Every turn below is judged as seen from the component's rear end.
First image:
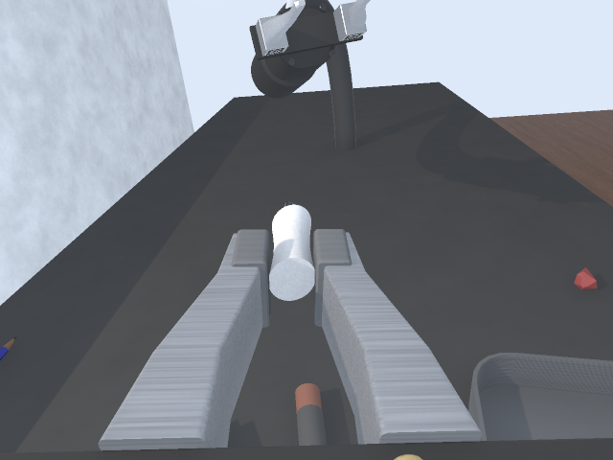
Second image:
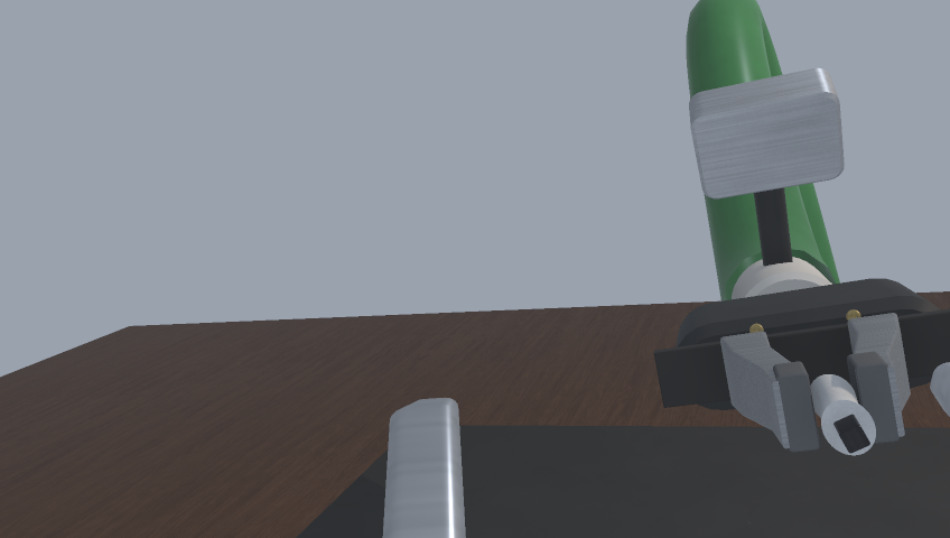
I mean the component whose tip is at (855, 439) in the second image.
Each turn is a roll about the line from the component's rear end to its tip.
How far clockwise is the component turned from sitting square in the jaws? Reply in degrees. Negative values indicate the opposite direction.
19
